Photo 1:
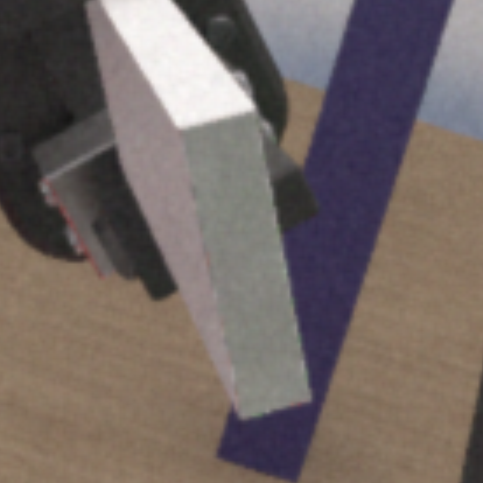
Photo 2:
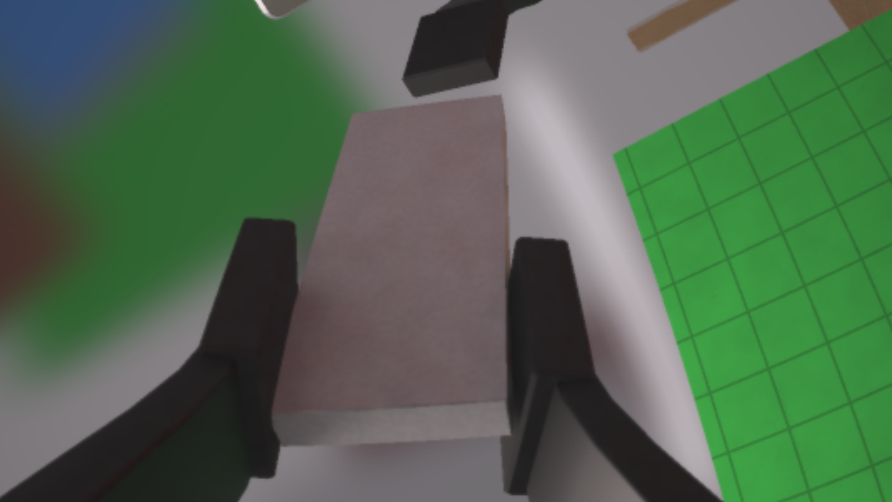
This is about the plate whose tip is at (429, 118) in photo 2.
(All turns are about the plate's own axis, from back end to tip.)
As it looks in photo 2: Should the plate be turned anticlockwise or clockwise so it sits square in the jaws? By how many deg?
clockwise, 15°
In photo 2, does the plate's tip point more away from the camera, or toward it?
away
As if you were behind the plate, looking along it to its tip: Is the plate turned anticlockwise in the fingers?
yes
